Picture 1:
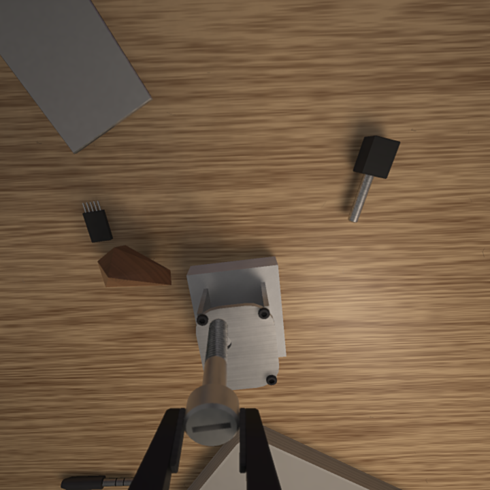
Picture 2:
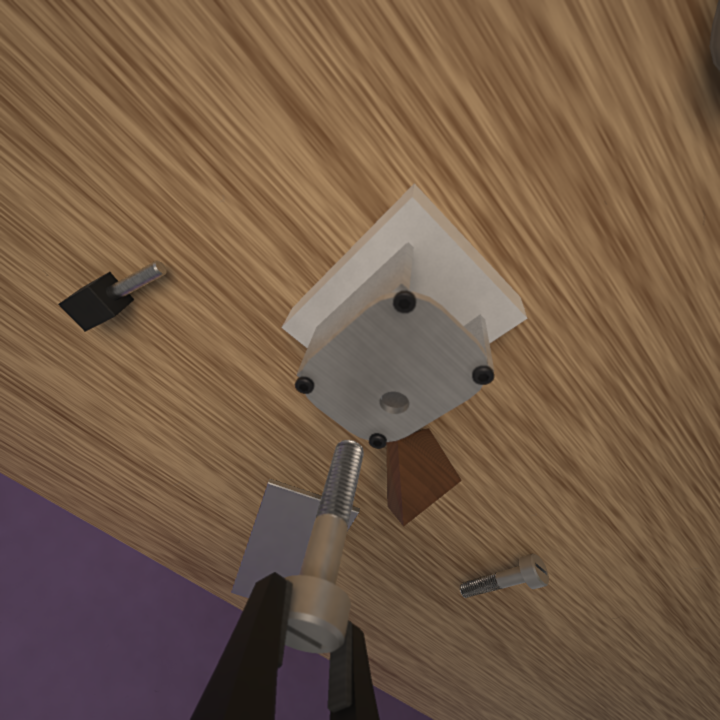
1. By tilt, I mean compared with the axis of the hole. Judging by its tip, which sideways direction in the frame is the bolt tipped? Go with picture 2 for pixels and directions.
Right
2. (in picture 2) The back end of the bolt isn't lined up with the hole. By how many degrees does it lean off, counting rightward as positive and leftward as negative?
-2°
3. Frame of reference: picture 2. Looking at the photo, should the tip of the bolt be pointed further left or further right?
It should be pointed further left.
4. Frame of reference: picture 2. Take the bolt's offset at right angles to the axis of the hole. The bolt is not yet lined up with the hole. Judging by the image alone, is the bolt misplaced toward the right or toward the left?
Toward the left
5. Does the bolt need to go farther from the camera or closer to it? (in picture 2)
Closer to the camera, by 14.4 mm.
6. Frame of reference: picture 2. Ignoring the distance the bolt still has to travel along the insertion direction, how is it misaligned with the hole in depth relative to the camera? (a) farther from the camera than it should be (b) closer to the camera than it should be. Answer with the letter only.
a
